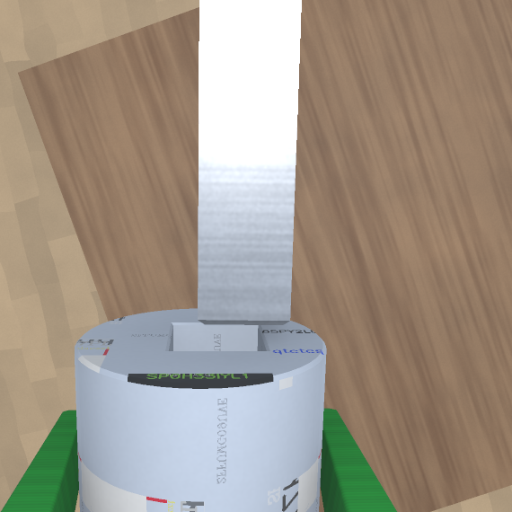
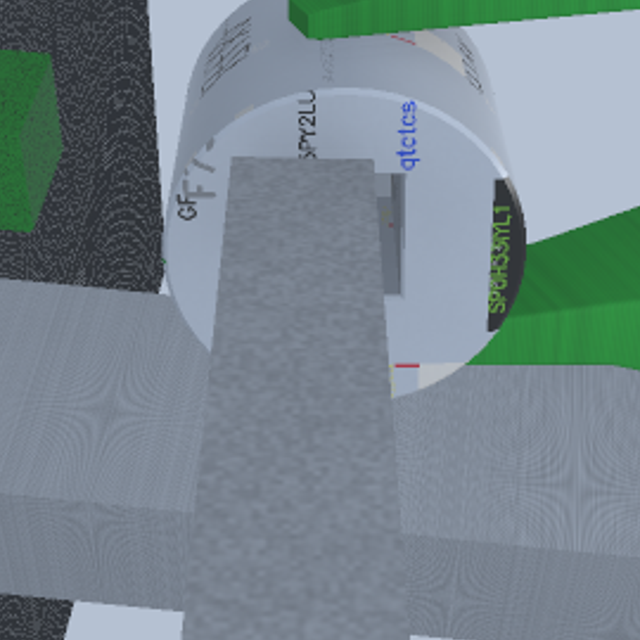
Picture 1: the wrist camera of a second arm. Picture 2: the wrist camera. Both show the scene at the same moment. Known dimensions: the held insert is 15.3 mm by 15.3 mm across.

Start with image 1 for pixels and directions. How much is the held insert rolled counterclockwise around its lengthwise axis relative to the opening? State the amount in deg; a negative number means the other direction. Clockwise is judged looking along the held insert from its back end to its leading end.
-2
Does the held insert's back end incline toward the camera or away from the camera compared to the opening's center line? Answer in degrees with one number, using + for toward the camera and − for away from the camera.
0
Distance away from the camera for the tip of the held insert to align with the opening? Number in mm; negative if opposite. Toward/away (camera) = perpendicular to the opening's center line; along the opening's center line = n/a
-3.5
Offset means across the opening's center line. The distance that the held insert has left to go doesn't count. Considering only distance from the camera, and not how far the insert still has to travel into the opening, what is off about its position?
It is too far from the camera
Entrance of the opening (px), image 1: x=216, y=335
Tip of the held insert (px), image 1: x=242, y=314
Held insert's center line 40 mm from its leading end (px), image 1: x=246, y=80
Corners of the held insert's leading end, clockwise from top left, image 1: x=206, y=305, x=275, y=306, x=282, y=325, x=204, y=324
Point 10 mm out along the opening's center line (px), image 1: x=217, y=279
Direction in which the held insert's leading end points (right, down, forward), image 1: [-0.02, 0.98, 0.18]
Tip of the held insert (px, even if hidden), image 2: x=301, y=215
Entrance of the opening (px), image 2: x=332, y=238
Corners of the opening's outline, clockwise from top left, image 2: x=260, y=177, x=402, y=176, x=400, y=297, x=264, y=299
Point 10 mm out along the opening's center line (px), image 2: x=332, y=283
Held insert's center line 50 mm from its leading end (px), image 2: x=297, y=501
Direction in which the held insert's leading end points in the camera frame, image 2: [-0.05, -0.51, 0.86]
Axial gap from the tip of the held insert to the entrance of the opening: 2.9 mm
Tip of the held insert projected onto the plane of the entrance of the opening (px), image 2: x=302, y=203
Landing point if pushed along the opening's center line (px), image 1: x=242, y=330
